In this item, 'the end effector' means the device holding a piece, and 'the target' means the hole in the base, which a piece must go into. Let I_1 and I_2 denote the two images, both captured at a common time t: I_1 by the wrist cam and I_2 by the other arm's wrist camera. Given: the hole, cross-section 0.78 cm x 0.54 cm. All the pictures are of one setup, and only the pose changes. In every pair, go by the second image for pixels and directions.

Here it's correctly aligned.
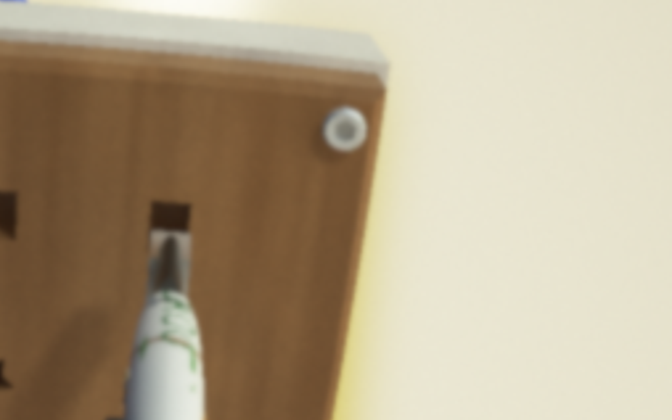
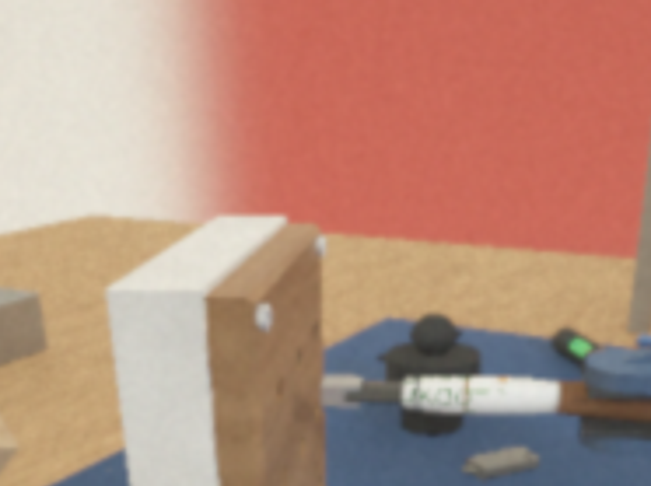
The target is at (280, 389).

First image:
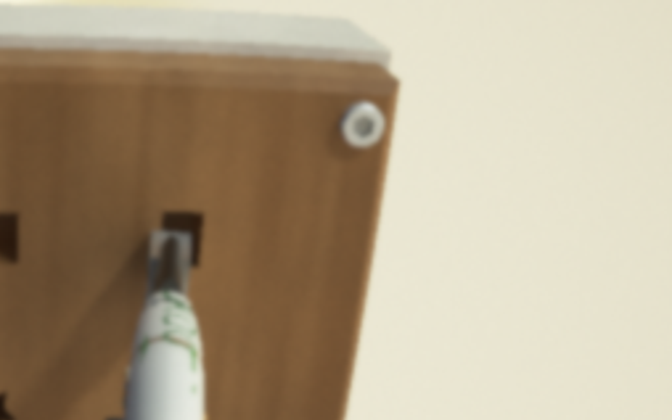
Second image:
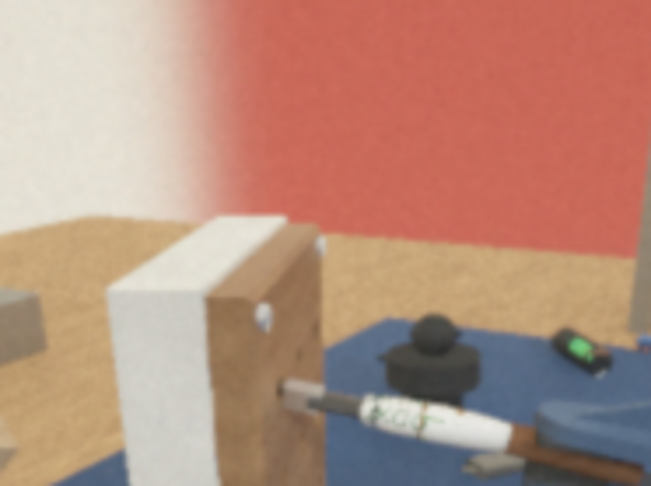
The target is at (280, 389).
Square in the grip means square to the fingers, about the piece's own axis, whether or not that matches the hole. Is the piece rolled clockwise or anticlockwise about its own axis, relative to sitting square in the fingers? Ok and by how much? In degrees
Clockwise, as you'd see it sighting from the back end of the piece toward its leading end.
Clockwise, 1°

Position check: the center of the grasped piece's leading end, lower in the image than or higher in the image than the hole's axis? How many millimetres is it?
Lower, 0.8 mm

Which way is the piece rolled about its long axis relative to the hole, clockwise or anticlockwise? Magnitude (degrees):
Clockwise, 2°

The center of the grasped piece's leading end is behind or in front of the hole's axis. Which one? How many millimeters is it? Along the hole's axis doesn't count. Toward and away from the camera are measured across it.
Behind, 2.6 mm

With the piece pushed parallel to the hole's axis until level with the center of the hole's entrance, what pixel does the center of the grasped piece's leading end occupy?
(282, 392)

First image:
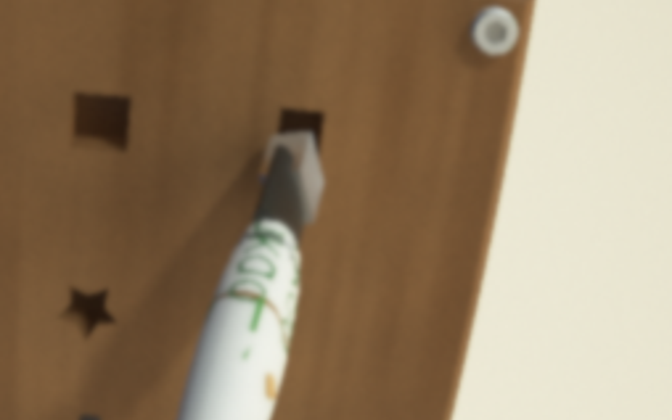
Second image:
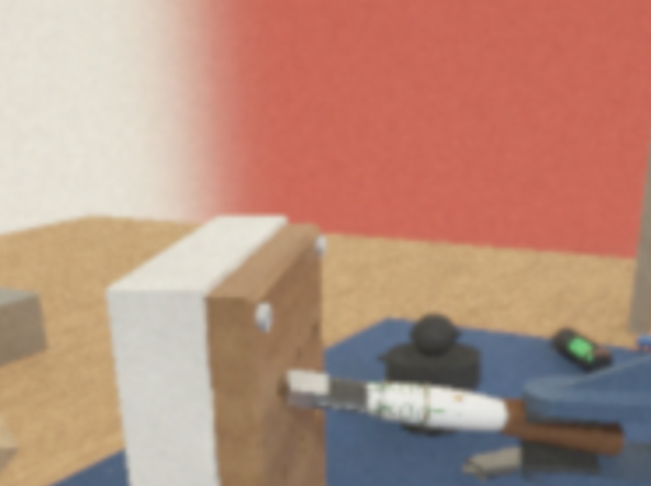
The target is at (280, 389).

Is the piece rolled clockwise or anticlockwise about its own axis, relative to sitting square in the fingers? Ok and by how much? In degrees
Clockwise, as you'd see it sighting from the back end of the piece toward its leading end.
Anticlockwise, 21°

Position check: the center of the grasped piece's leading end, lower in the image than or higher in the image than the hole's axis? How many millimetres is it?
Higher, 0.6 mm

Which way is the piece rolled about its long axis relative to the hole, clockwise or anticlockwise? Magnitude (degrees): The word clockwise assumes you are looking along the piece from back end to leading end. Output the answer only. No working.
Anticlockwise, 20°

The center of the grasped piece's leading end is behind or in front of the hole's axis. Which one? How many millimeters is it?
Behind, 1.7 mm

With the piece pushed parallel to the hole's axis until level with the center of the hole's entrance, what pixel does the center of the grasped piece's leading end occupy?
(281, 387)

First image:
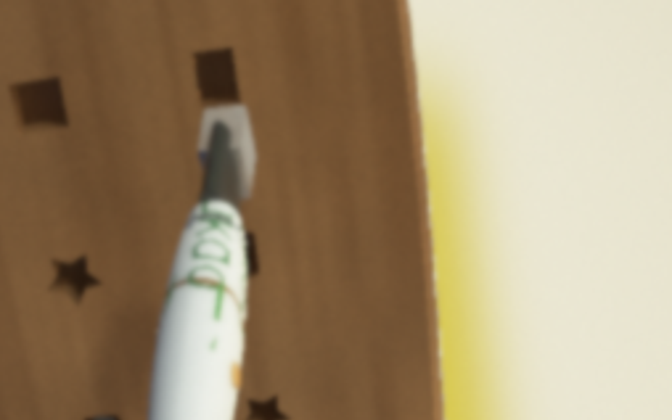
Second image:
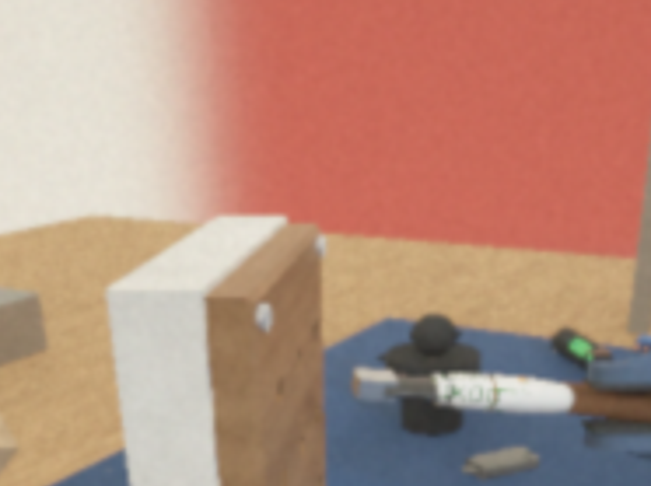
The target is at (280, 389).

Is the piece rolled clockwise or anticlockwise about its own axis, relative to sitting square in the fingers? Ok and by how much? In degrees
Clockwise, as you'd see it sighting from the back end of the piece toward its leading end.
Anticlockwise, 16°

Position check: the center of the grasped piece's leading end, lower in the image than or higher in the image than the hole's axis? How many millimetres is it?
Higher, 1.9 mm

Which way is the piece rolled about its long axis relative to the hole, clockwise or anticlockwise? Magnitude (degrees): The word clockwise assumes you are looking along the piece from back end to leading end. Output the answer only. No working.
Anticlockwise, 1°

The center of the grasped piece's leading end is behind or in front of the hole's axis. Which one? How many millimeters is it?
Behind, 2.8 mm

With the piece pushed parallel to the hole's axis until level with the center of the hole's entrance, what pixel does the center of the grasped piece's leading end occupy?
(282, 381)

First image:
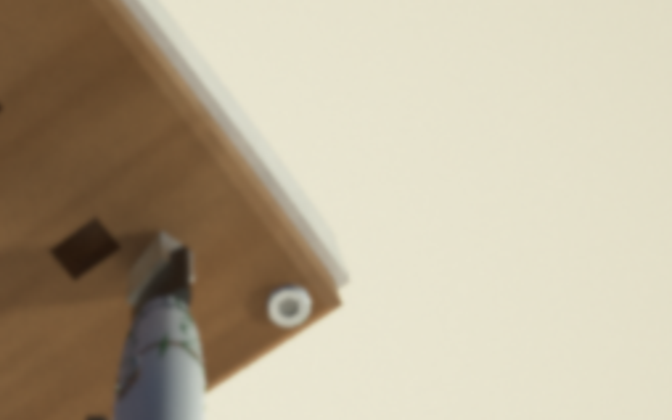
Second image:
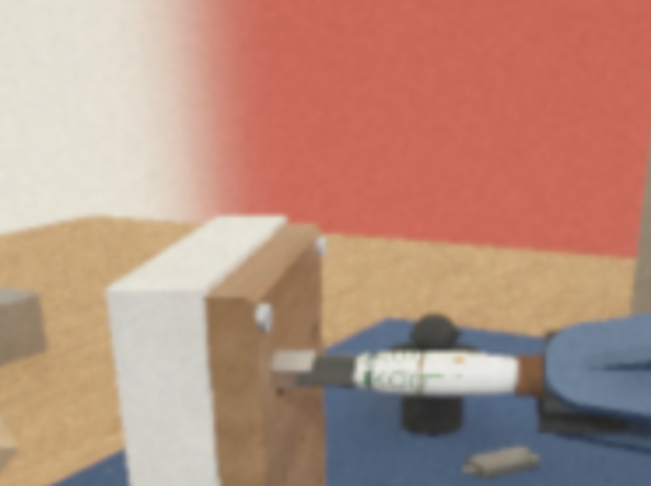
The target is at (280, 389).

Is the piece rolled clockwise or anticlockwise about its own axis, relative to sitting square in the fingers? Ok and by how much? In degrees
Clockwise, 31°

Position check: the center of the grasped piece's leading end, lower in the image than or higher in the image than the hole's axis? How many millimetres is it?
Higher, 4.6 mm

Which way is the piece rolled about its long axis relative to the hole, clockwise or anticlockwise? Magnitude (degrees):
Anticlockwise, 17°

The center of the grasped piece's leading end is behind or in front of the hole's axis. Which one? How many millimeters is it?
In front, 8.7 mm

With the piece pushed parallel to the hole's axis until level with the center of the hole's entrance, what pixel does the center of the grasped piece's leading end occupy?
(273, 369)

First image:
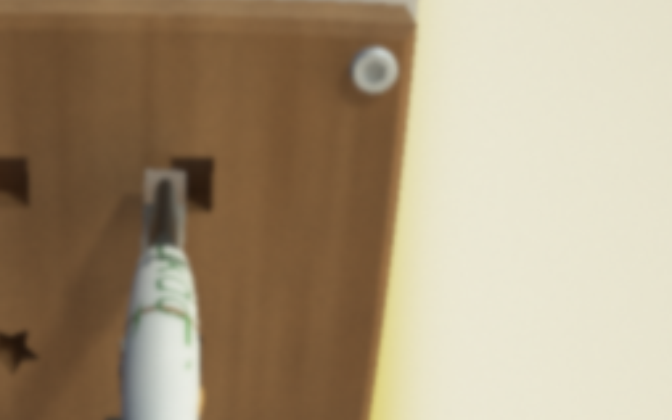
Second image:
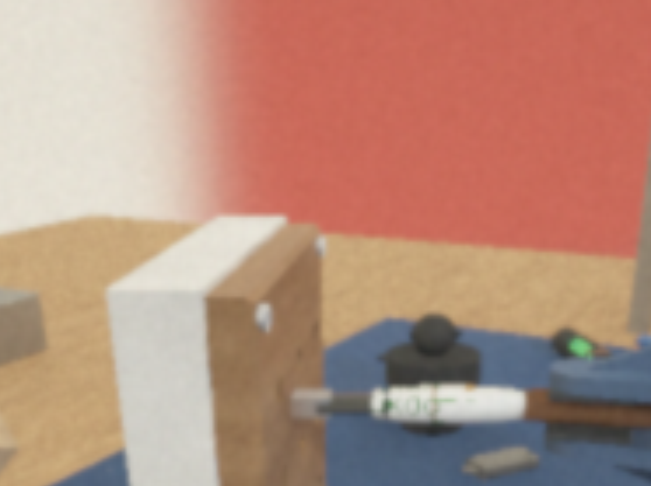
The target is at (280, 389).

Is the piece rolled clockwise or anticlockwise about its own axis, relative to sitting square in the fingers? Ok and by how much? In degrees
Anticlockwise, 2°

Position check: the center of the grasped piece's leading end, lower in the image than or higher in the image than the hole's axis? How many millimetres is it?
Lower, 3.3 mm

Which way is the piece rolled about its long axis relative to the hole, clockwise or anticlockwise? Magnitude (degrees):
Clockwise, 2°

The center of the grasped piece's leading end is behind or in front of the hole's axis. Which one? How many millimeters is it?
Behind, 1.3 mm

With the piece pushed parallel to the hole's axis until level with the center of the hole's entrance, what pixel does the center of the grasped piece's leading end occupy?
(281, 403)
